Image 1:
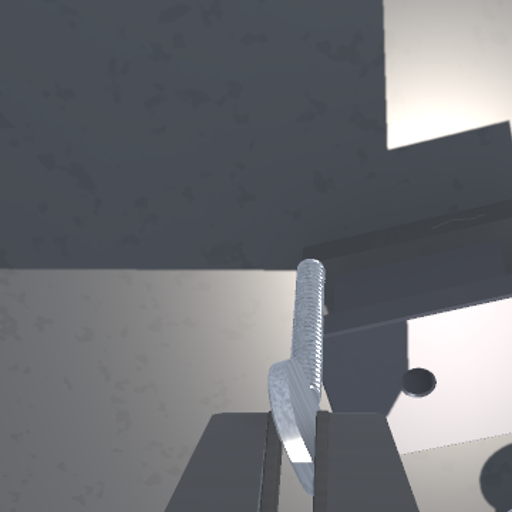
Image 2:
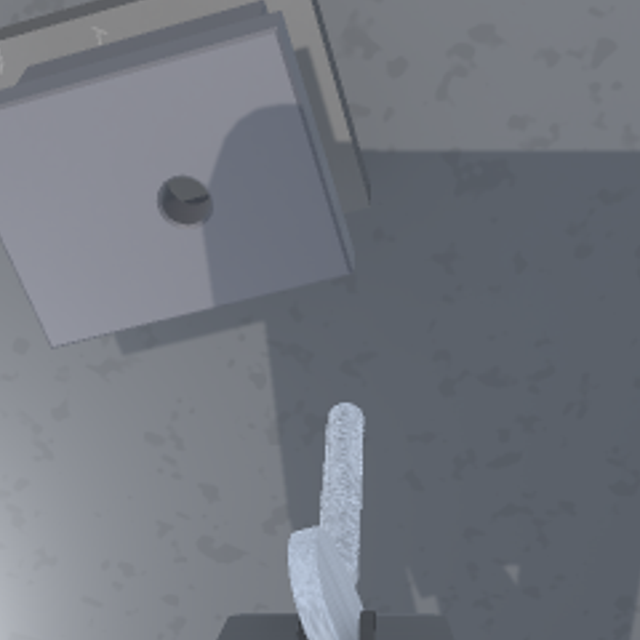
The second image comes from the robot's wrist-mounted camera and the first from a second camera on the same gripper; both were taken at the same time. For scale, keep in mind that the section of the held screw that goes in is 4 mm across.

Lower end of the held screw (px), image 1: [310, 270]
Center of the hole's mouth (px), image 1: [417, 382]
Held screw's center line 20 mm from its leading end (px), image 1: [306, 354]
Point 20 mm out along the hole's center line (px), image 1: [424, 468]
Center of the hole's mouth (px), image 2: [185, 202]
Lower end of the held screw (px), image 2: [346, 417]
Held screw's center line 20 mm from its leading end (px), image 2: [339, 523]
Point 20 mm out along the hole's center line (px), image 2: [159, 291]
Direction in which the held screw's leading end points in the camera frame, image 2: [0.00, -0.61, 0.79]
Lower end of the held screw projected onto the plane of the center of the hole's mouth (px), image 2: [347, 397]
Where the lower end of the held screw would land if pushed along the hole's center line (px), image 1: [311, 254]

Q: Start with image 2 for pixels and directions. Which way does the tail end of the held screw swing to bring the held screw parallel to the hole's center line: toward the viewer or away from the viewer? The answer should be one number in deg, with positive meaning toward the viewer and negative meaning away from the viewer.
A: 0

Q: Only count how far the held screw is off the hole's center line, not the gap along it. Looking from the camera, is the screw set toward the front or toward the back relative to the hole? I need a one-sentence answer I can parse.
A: It is set toward the back.

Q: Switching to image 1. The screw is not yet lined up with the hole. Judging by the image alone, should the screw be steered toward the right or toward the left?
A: Toward the right

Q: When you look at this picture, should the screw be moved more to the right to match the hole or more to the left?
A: right
